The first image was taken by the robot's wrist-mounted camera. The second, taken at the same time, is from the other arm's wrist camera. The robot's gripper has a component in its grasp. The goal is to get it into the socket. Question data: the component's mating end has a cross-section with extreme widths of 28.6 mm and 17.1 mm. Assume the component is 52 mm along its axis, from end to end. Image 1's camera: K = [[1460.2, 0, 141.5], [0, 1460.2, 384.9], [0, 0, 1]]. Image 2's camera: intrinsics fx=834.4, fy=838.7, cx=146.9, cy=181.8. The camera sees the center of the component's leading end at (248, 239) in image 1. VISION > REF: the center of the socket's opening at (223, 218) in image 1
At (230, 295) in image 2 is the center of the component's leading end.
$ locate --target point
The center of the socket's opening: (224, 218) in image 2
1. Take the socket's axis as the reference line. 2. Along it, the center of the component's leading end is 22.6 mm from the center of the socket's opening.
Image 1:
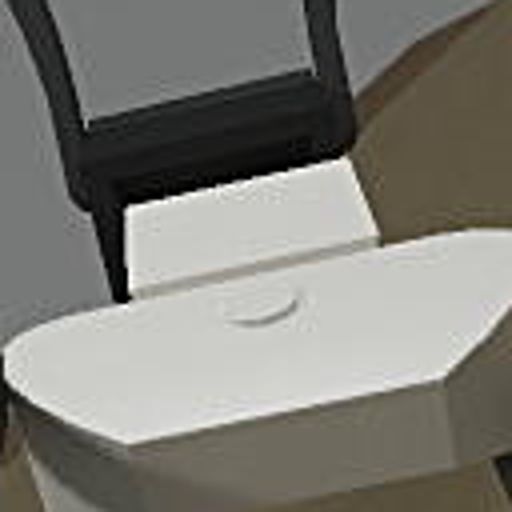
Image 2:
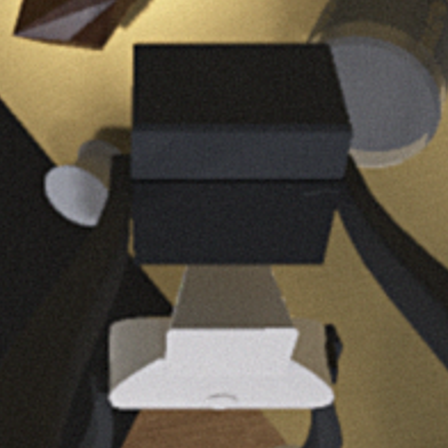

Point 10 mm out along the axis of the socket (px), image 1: (226, 236)
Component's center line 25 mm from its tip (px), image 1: (266, 330)
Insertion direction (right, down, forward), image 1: [0.01, -0.35, 0.94]
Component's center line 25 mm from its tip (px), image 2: (222, 344)
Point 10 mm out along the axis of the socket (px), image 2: (221, 250)
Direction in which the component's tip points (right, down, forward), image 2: [0.00, -0.59, -0.81]
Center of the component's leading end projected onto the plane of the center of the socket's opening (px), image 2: (238, 226)
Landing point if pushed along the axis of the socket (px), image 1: (239, 199)

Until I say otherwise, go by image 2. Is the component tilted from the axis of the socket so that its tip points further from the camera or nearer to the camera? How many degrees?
9° nearer

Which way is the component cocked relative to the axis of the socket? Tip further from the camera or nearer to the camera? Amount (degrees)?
9° nearer

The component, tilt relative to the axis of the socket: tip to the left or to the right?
Right

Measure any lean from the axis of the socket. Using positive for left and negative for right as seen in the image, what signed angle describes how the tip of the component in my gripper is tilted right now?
-2°

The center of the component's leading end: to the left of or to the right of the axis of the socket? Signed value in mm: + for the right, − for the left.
+3.1

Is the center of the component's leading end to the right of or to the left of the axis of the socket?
Right

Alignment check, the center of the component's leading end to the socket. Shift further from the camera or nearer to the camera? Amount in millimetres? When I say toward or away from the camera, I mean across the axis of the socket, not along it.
1.8 mm further

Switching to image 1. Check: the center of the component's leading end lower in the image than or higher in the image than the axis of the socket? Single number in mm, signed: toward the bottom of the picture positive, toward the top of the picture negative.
-2.9
